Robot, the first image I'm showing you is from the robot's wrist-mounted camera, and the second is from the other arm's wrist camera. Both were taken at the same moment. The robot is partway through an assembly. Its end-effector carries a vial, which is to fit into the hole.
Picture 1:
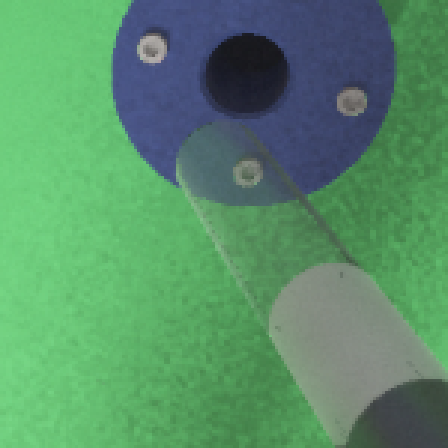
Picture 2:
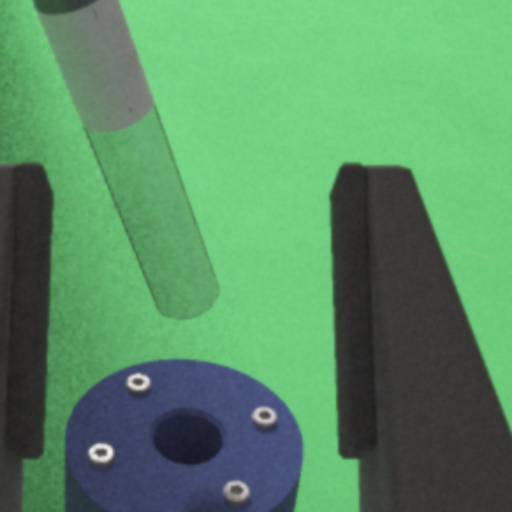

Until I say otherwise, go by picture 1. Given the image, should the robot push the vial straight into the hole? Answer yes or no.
No. Tilt the vial's back end 17 degrees left and 9 degrees toward the top of the picture, pivoting on its tip. Shift the vial 4.3 mm right and 8.0 mm toward the top of the picture. Then push it straight in.
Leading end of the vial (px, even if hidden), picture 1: (217, 160)
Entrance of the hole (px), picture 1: (246, 74)
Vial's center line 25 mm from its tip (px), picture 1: (260, 221)
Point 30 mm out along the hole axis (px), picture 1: (240, 106)
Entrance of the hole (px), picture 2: (188, 435)
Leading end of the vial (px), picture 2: (188, 298)
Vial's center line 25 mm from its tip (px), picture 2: (157, 216)
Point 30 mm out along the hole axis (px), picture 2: (196, 340)
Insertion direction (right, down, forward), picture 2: [-0.07, 0.81, 0.58]
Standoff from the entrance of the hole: 34.9 mm
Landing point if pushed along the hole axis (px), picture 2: (179, 409)
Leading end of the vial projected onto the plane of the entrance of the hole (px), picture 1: (228, 115)
